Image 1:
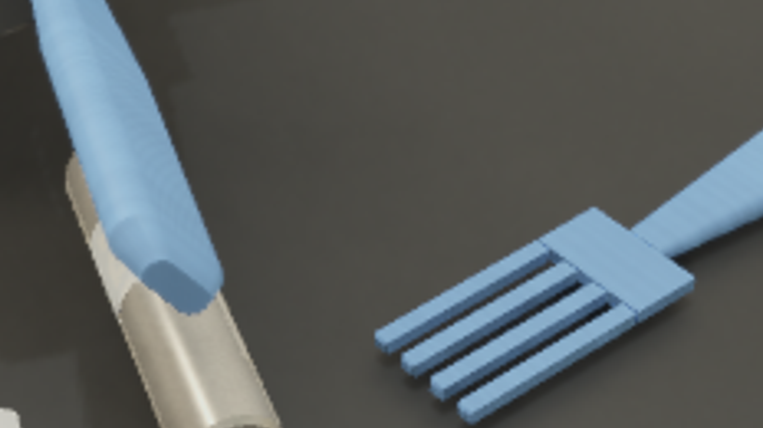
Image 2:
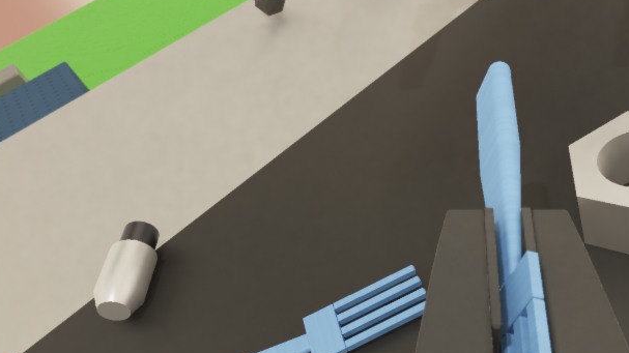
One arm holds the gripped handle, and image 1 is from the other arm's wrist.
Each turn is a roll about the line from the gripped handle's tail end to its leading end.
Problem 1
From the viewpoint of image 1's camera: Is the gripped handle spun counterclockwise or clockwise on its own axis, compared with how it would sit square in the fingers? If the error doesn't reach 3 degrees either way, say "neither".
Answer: Counterclockwise
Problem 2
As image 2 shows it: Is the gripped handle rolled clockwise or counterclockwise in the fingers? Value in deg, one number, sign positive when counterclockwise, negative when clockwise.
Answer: -20
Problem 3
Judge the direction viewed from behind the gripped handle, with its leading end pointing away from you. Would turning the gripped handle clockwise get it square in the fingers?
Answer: No
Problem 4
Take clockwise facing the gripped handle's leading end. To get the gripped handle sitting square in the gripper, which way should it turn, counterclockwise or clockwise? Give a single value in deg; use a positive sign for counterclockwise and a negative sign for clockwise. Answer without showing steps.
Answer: -20
